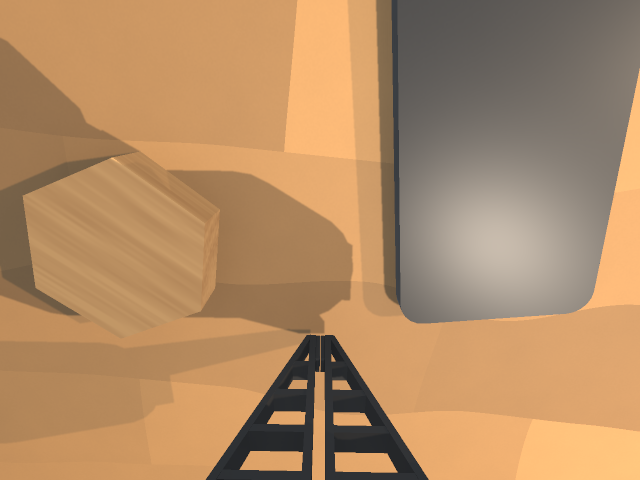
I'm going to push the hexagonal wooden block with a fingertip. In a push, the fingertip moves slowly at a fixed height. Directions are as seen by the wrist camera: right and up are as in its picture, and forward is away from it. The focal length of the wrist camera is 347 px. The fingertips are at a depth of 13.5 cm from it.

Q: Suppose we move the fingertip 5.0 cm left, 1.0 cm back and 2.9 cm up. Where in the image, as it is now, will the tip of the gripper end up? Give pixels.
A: [181, 269]

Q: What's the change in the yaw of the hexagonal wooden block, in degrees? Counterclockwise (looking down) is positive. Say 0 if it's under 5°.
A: 0

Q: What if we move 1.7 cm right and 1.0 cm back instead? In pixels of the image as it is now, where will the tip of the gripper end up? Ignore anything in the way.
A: [367, 349]

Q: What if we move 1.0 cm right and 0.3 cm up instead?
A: [346, 332]
